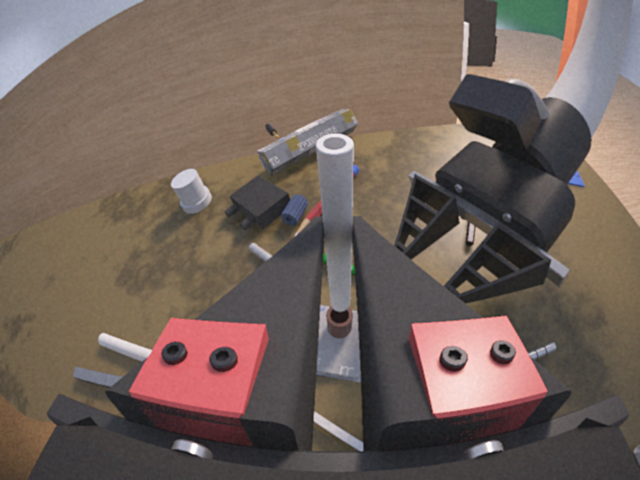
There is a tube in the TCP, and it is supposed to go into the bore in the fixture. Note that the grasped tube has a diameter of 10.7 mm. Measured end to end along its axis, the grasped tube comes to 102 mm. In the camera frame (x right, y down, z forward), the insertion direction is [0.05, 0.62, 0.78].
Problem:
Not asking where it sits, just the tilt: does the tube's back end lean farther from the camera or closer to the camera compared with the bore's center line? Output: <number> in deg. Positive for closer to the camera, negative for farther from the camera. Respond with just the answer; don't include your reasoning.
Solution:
1.0
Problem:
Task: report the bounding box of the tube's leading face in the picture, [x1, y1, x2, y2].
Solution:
[330, 293, 350, 311]
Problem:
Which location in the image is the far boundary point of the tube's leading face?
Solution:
x=340, y=293
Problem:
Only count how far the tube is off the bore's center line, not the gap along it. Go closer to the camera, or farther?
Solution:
Closer.
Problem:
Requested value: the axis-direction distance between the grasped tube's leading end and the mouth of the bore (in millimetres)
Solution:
10.8
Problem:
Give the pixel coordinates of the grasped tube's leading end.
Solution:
x=340, y=302
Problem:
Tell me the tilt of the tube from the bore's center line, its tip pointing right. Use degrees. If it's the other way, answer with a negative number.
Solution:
0.8
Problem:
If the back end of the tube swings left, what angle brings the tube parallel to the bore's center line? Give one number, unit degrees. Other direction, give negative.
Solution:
-0.8
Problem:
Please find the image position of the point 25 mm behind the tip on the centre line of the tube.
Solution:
x=339, y=280
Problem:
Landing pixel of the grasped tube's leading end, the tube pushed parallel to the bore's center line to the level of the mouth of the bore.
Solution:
x=340, y=310
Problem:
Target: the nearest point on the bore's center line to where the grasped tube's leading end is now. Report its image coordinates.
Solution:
x=339, y=306
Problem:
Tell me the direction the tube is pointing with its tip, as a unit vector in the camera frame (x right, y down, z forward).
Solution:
[0.07, 0.61, 0.79]
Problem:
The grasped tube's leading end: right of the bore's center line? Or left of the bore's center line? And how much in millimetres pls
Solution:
0.4 mm right
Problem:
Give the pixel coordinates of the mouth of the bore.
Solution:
x=339, y=314
